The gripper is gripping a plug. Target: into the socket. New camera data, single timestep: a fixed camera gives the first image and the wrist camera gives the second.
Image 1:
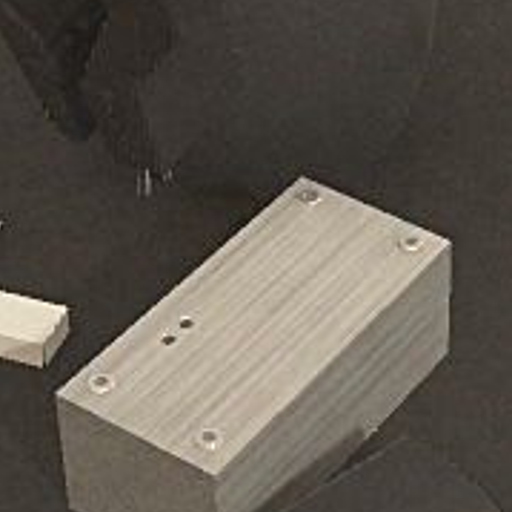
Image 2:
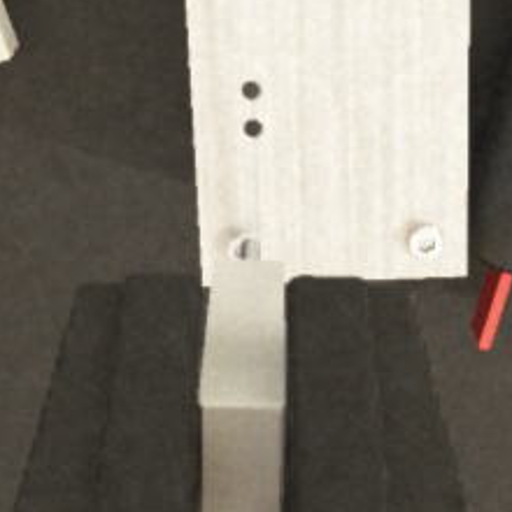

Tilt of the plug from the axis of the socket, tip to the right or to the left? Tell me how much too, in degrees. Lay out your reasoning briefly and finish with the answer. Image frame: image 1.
Tip at [155, 184]
10 mm back along its center line: [150, 135]
If it were straight, that would be at [151, 136]
The difference has a component of 1.0 px to the left
At about 6.14 px/mm, that's 1.0 / 6.14 = 0.2 mm
Its back end leans asin(0.2 / 10) = 1° that way, so its tip points to the right
=> 1° right

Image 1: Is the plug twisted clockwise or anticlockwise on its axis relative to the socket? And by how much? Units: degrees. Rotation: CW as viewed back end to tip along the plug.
3° clockwise

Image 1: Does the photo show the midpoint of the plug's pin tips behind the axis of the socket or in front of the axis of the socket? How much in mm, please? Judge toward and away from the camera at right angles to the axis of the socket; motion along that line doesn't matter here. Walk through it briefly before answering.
Image 1: tip at [155, 184], socket at [177, 330]
Image 2: tip at [250, 271], socket at [251, 110]
Let g be the gap along the axis, d the offset away from image 1's camera, and s the offset to the right in image 1
s ≈ -1.9 mm
In image 1 it looks 24.5 mm out along the axis: 0.74 g + 0.67 d = 24.5
In image 2 it looks 15.2 mm out along the axis: 0.36 g - 0.67 d - 0.65 s = 15.2
Solving: g = 35.0 mm, d = -2.1 mm
=> 2.1 mm in front

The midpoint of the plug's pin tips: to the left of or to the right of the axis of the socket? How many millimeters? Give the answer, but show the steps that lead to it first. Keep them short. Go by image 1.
Tip at [155, 184], socket at [177, 330]
Gap along the axis ≈ 34.9 mm
Pushed straight in, it lands at [166, 338]
Its miss has a component of 10.8 px to the left
Scale that way ≈ 5.68 px/mm
Offset = 10.8 / 5.68 = 1.9 mm
=> 1.9 mm left
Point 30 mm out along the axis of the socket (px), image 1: [167, 198]
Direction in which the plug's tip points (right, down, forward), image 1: [-0.01, 0.80, 0.61]
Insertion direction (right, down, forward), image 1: [-0.03, 0.79, 0.61]
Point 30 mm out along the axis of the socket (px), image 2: [251, 222]
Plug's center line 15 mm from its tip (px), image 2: [245, 364]
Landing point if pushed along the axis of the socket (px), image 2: [250, 130]

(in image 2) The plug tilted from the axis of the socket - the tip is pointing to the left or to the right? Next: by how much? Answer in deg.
1° right
